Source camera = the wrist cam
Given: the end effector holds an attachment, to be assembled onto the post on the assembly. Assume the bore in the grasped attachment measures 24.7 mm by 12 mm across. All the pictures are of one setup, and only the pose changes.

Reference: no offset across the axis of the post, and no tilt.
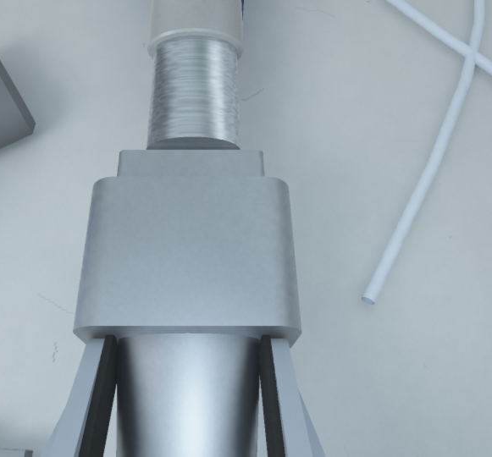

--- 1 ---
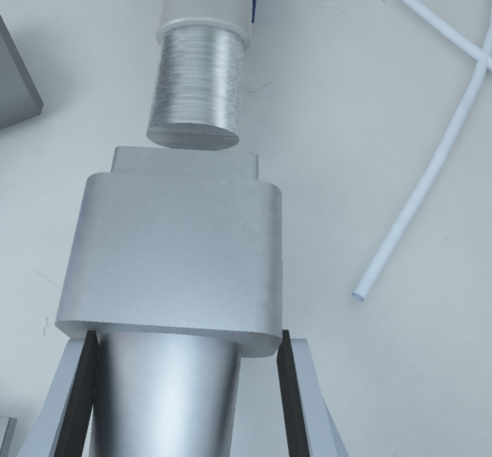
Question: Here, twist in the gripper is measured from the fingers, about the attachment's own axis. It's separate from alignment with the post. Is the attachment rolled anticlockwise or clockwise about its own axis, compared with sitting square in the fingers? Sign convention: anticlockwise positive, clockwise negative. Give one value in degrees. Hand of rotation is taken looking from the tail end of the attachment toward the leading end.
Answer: 0

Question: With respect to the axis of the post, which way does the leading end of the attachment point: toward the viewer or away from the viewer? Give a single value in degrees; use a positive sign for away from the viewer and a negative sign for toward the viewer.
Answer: 0

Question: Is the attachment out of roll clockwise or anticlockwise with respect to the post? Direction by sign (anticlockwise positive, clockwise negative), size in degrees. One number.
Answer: 0
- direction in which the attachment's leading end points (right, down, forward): [0.07, -0.90, 0.44]

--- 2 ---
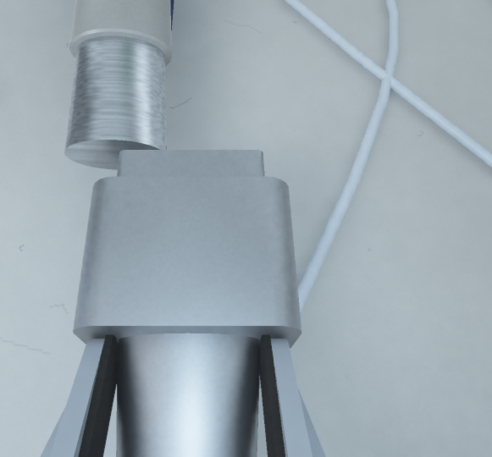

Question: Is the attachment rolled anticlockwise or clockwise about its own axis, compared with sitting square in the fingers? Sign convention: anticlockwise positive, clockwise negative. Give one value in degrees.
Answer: 0

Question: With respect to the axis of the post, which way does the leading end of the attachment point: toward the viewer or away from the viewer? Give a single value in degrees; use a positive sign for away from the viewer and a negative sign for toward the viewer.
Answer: -2

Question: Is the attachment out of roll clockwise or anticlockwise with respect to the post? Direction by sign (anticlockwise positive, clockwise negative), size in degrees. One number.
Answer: +8
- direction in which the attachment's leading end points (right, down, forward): [0.00, -0.89, 0.45]

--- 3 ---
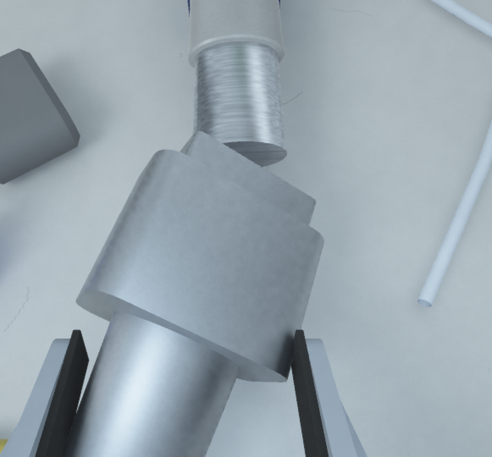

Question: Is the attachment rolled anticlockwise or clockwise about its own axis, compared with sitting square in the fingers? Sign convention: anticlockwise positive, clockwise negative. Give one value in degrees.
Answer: -25

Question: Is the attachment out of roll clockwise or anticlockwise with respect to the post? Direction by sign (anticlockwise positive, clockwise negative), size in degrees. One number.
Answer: -29
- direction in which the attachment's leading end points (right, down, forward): [0.33, -0.84, 0.42]

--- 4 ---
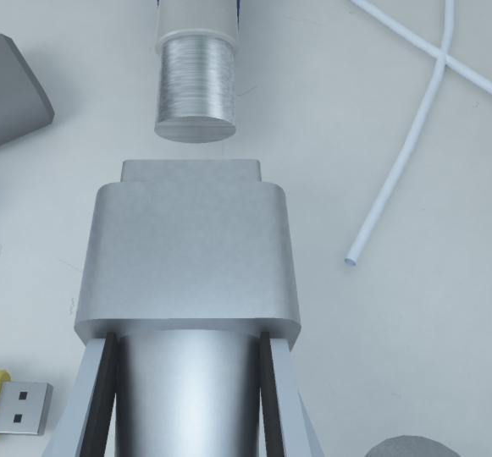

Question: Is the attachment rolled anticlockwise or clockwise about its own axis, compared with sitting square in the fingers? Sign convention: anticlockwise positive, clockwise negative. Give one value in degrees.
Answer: 0

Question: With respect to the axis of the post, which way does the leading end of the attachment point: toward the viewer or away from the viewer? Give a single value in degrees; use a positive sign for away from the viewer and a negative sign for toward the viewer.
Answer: +4

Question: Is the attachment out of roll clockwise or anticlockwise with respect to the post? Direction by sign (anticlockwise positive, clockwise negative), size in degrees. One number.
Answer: 0
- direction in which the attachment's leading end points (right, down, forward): [-0.01, -0.84, 0.55]
